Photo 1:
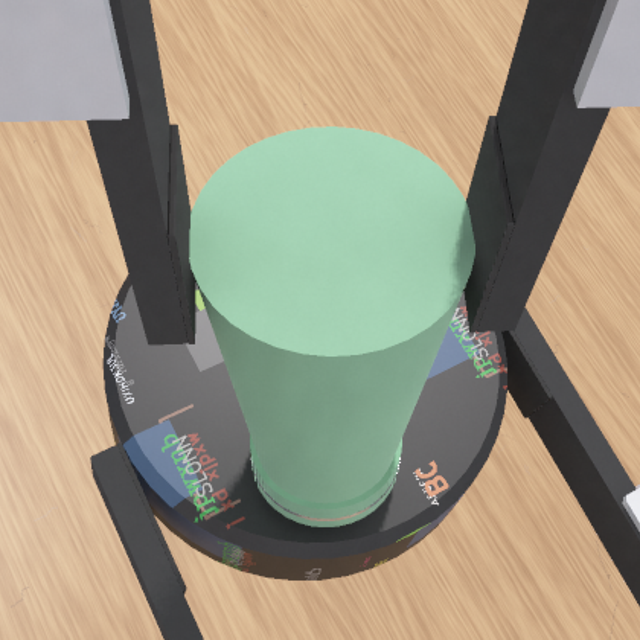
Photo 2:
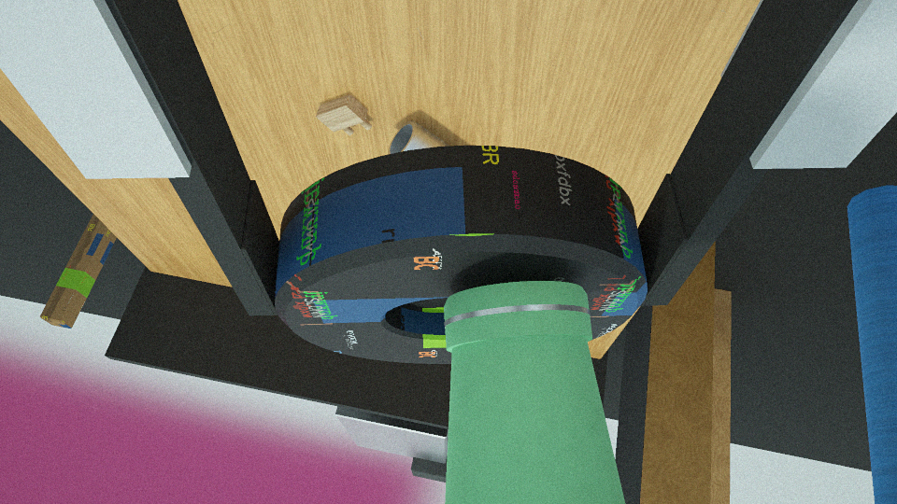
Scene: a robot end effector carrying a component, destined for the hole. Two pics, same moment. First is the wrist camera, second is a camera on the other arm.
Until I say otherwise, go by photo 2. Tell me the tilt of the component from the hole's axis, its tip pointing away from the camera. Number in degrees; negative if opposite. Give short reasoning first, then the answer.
If it were straight, the component would be seen about 70° from end-on
It's seen about 79° from end-on
Its tail end leans 79 - 70 = 9° further from the camera, so its tip points nearer to the camera
Final answer: -9
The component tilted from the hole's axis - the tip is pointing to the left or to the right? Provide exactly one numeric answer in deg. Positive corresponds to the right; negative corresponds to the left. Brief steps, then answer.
Tip at [514, 296]
30 mm back along its center line: [528, 448]
If it were straight, that would be at [527, 448]
The difference has a component of 2.9 px to the right
At about 5.3 px/mm, that's 2.9 / 5.3 = 0.5 mm
Its tail end leans asin(0.5 / 30) = 1° that way, so its tip points to the left
Final answer: -1
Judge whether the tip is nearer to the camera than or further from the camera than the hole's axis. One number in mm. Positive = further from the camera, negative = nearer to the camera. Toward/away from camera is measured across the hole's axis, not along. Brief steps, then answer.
Photo 2: tip at [514, 296], hole at [448, 320]
Photo 1: tip at [325, 459], hole at [326, 344]
Let g be the gap along the axis, d the offset away from photo 2's camera, and s the offset to the right in photo 2
s ≈ 14.7 mm
In photo 2 it looks -4.5 mm out along the axis: 0.95 g + 0.3 d - 0.02 s = -4.5
In photo 1 it looks 5.9 mm across the axis (right is positive): -0.74 d - 0.67 s = 5.9
Solving: g = 2.3 mm, d = -21.3 mm
Final answer: -21.3
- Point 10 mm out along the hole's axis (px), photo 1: [331, 324]
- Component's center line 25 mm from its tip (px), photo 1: [327, 398]
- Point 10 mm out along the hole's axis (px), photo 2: [450, 362]
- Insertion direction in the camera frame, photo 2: [-0.04, -0.91, 0.41]
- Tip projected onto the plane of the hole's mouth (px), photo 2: [513, 285]
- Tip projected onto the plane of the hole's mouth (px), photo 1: [324, 462]
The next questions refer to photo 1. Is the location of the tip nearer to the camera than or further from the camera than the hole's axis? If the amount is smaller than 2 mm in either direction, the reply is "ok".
Nearer
